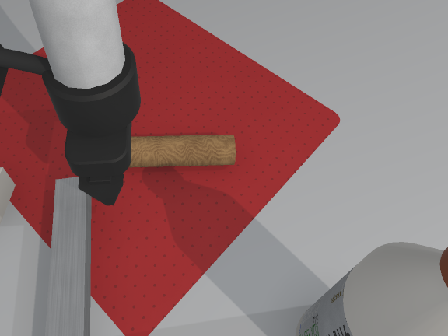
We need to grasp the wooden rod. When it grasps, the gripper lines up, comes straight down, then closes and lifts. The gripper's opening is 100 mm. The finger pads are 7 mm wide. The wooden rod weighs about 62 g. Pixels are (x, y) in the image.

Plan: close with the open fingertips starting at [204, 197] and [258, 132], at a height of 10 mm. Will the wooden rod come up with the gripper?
No.
